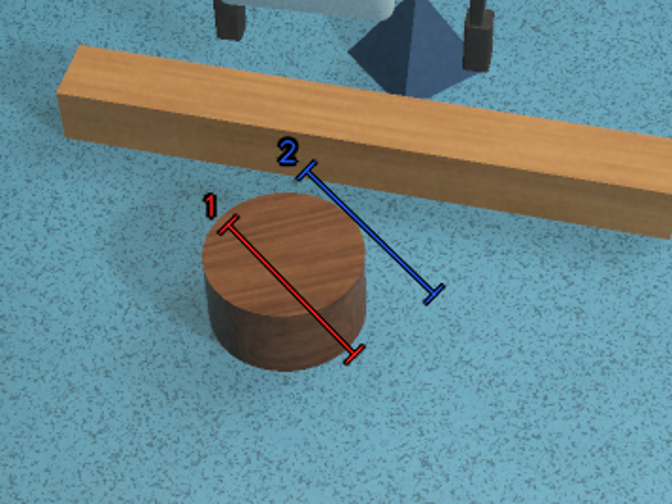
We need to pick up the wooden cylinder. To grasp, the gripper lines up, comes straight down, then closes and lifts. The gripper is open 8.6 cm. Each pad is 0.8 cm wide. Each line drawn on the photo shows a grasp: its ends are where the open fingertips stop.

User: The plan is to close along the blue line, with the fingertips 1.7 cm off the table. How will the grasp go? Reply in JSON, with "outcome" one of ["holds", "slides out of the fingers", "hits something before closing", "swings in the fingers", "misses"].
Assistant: {"outcome": "misses"}
